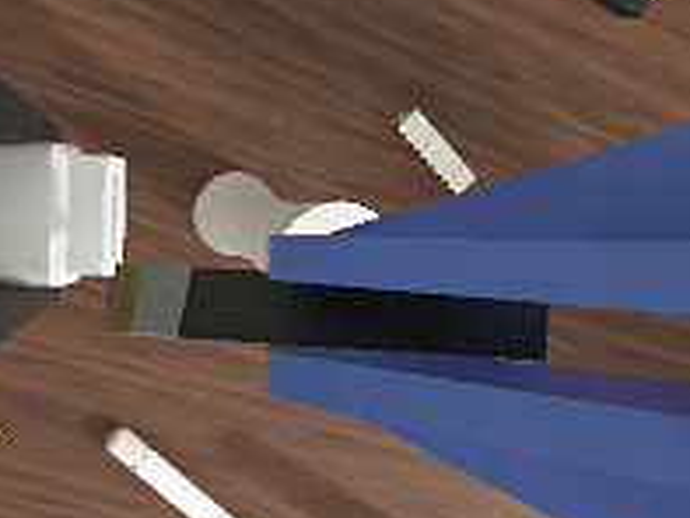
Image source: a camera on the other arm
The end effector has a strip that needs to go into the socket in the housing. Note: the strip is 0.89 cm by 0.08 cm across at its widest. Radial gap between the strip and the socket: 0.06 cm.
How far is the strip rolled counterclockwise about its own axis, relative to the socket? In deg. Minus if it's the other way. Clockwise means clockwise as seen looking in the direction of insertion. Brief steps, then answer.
Across its tip, its midline runs from (100, 332) to (117, 264)
Matched to the socket, that would run from (107, 334) to (109, 261)
So it's rolled about 27° clockwise
Answer: -27

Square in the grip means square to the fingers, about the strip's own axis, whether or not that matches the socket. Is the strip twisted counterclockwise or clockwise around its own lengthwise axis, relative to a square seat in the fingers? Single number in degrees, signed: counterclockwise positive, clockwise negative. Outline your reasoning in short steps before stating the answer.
Across its tip, its midline runs from (100, 332) to (117, 264)
Square in the fingers, that would run from (107, 334) to (109, 261)
So it's rolled about 27° clockwise
Answer: -27

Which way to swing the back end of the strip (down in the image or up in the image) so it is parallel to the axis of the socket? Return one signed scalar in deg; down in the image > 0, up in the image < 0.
-1

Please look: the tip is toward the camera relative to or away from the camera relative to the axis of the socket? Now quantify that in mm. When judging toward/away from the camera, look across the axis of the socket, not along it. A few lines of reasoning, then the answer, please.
Tip at (108, 298), socket at (116, 215)
Gap along the axis ≈ 1.4 mm
Pushed straight in, it lands at (97, 297)
Its miss has a component of 15.4 px toward the camera
Scale that way ≈ 2.82 px/mm
Offset = 15.4 / 2.82 = 5.5 mm
Answer: Toward, 5.5 mm

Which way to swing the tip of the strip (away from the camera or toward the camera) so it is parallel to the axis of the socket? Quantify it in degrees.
Toward, 6 degrees

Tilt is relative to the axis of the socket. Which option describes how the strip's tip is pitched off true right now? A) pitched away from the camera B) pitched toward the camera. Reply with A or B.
A

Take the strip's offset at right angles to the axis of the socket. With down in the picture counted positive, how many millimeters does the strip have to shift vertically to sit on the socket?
-10.2 mm

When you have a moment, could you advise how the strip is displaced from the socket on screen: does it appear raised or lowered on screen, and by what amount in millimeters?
Lowered, 10.2 mm
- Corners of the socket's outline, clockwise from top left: (114, 175), (119, 175), (117, 255), (112, 256)
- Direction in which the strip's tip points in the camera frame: [-0.96, -0.03, 0.28]
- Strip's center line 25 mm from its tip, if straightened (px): (312, 305)
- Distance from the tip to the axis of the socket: 11.5 mm
